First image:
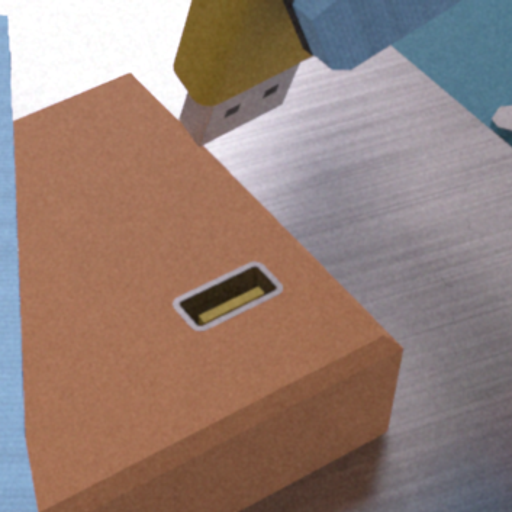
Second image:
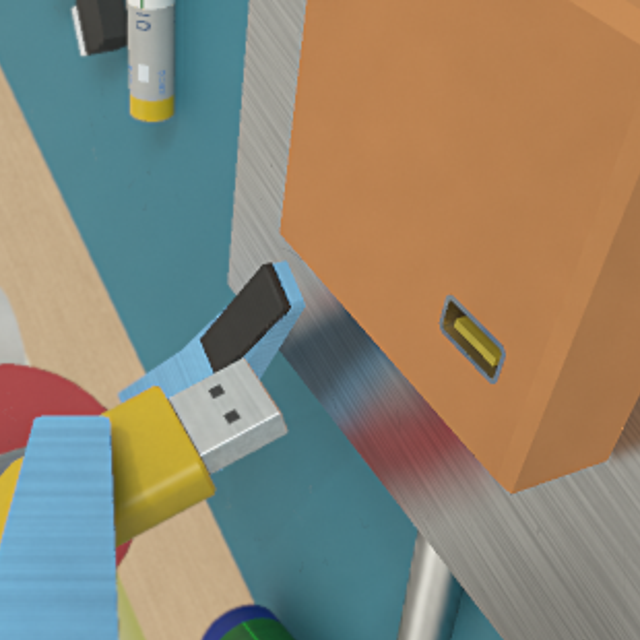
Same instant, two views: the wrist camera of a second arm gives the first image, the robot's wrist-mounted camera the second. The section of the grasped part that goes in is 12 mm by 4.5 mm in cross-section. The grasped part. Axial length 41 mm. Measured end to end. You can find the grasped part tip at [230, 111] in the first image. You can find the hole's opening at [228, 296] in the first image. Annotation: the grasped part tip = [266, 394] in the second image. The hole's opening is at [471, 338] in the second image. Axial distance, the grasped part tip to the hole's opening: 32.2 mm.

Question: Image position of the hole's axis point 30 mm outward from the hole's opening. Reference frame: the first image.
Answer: [236, 122]
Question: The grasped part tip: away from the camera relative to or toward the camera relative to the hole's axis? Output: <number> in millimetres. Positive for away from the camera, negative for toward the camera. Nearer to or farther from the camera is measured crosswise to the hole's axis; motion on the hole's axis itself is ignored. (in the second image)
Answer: 1
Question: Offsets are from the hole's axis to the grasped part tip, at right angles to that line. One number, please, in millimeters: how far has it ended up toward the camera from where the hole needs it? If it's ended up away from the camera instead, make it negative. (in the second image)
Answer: -1 mm
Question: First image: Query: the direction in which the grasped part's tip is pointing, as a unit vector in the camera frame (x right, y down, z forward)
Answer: [-0.11, 0.34, 0.93]
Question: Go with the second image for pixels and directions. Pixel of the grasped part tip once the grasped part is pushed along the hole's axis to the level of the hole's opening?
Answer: [466, 335]
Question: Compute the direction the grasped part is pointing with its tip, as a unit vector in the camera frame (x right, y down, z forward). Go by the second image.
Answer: [0.88, -0.47, -0.03]
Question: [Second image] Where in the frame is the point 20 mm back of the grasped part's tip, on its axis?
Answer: [135, 464]
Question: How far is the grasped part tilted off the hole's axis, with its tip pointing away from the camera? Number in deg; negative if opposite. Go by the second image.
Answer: -17
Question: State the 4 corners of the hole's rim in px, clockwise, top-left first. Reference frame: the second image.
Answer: [449, 298], [502, 351], [493, 380], [441, 326]
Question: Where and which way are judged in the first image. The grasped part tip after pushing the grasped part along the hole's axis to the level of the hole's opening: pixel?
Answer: [222, 299]
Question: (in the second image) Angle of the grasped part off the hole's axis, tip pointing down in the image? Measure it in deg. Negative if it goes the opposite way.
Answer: -12
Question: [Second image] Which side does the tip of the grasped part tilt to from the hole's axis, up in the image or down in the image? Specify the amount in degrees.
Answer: Up, 12°
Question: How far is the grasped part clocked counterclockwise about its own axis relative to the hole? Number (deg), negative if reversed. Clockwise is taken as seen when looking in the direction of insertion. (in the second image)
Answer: 2
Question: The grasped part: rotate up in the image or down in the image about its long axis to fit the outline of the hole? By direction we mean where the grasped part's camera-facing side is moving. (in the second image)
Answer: Down
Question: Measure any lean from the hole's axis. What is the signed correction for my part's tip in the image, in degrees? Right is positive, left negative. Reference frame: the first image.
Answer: 10°
